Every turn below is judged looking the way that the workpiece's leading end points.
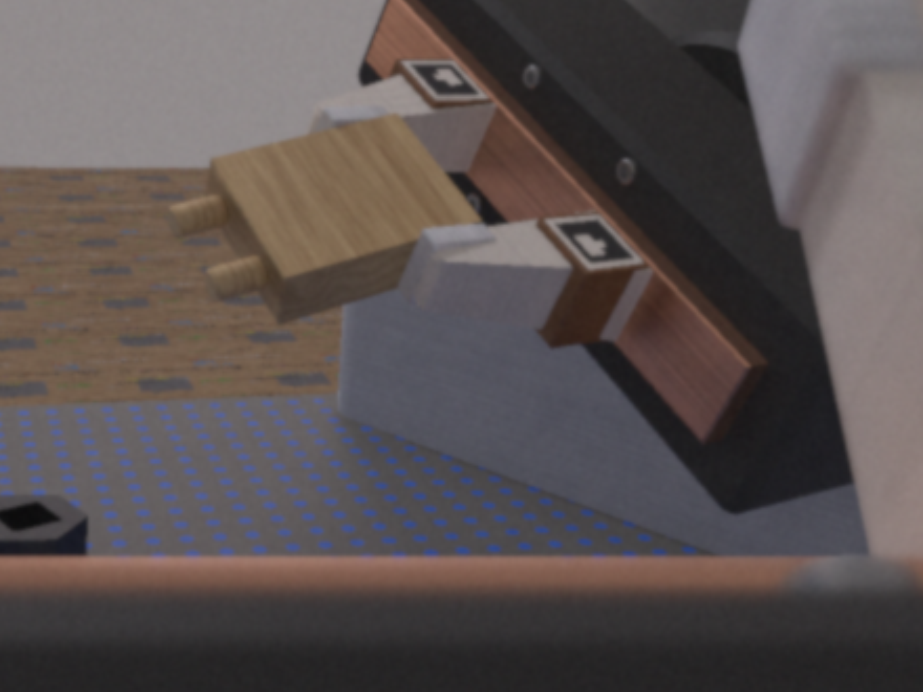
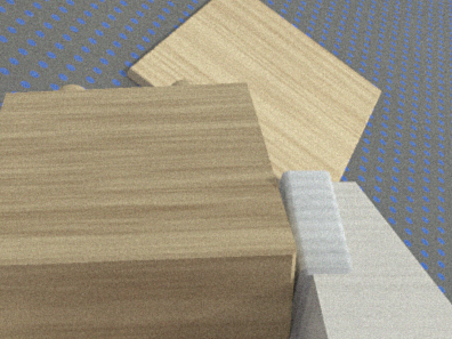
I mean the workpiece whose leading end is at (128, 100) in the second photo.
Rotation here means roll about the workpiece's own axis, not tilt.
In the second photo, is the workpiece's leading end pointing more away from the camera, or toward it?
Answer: away
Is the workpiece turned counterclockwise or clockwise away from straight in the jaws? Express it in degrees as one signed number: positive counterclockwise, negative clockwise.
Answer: 2.8
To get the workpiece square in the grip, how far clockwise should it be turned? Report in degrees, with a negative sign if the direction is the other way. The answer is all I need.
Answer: 2.8
